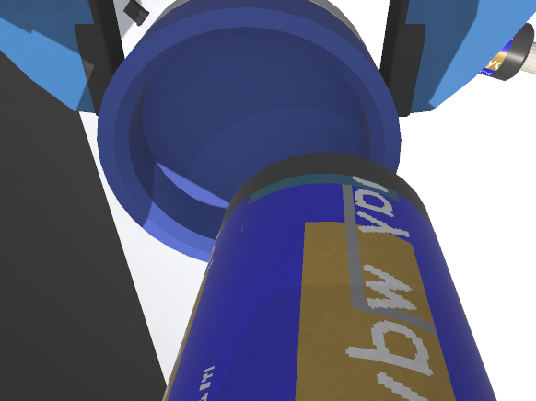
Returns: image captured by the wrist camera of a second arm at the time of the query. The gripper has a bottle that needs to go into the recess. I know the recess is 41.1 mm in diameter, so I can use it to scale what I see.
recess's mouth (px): (249, 162)
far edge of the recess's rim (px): (258, 251)
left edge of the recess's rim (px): (128, 167)
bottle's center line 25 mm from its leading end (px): (325, 368)
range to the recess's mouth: 7.6 cm
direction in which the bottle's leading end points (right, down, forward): [0.09, -0.49, 0.87]
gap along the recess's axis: 8 mm
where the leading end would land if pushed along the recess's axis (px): (319, 206)
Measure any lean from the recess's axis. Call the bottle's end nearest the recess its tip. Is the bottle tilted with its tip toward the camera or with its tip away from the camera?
It's tilted 5° with its tip away from the camera.
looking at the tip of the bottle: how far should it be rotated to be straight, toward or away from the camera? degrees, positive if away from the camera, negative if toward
-5°
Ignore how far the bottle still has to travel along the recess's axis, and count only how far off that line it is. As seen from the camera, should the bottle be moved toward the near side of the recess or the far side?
near
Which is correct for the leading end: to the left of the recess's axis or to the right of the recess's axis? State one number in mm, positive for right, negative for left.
12
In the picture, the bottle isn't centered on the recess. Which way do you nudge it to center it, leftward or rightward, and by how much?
Leftward, 12 mm
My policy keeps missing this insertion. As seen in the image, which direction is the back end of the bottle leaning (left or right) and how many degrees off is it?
Left, 5 degrees
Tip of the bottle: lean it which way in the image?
Left
